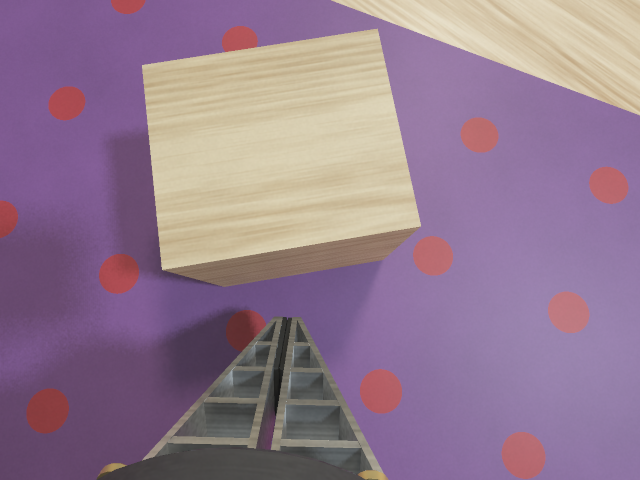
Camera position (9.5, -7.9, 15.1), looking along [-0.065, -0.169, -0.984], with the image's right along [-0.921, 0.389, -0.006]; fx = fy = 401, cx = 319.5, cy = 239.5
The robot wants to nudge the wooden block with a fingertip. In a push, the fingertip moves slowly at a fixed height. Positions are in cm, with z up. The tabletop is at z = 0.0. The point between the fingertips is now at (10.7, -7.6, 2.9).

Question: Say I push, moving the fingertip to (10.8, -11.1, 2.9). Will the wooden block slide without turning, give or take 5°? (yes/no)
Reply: no
